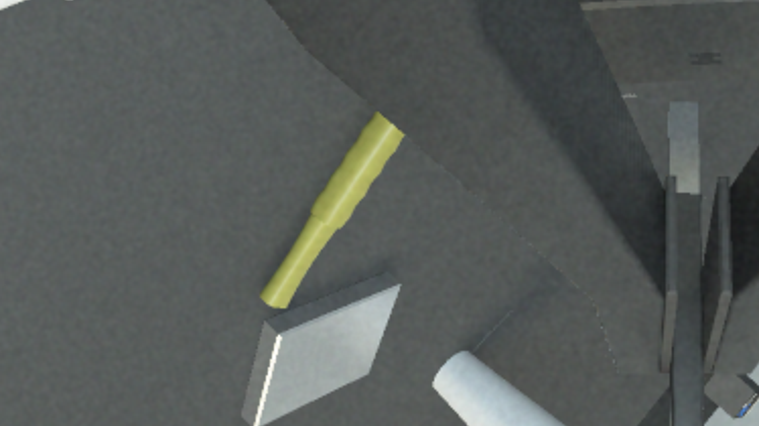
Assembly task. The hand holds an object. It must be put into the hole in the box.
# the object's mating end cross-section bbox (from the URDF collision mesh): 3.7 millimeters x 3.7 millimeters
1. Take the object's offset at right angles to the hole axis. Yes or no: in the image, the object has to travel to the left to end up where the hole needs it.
No
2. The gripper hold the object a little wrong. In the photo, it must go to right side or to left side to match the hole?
Right side
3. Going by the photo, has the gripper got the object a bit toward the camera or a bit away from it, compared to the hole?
A bit toward the camera, 1.7 mm.
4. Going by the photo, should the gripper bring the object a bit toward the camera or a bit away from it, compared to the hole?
A bit away from the camera, 1.7 mm.
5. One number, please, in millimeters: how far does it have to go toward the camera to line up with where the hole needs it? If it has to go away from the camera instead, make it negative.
-1.7 mm
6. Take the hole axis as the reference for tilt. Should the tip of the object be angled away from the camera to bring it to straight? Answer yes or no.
no
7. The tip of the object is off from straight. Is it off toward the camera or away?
away
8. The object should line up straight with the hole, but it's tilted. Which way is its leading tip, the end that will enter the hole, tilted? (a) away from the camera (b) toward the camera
a
